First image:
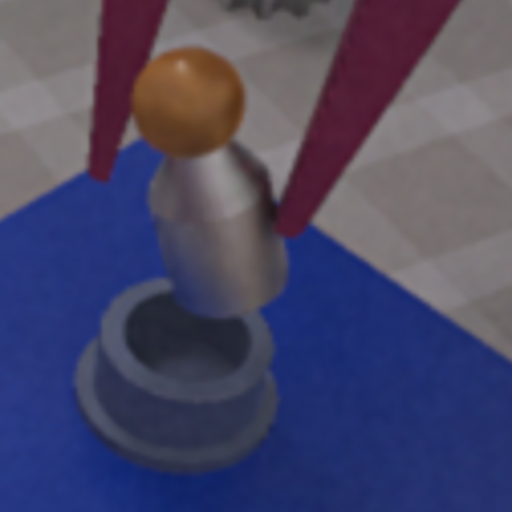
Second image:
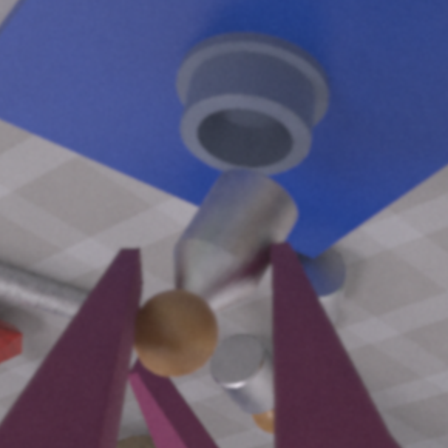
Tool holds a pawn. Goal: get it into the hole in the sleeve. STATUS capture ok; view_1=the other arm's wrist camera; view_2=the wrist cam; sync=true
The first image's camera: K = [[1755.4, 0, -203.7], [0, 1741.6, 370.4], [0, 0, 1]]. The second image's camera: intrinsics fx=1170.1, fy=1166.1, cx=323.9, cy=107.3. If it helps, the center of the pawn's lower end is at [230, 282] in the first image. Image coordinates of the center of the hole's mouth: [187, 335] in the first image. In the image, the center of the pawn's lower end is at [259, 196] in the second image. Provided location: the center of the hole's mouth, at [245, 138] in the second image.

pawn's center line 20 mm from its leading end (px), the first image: [197, 140]
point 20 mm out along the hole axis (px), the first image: [214, 210]
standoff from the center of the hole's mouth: 0.010 m
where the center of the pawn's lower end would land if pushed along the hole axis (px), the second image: [267, 141]
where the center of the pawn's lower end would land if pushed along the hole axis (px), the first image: [215, 343]

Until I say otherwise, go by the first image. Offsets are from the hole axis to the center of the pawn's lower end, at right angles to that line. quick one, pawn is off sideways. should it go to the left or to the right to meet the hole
to the left

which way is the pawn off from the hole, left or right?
right

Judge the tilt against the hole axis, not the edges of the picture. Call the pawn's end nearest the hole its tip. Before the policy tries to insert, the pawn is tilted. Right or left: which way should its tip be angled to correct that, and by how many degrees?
Left, 20 degrees

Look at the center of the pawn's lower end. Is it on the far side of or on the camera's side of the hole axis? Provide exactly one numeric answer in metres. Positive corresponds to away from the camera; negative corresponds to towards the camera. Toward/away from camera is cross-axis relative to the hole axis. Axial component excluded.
0.000

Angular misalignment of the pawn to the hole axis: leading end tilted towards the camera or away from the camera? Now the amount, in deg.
1 degree towards
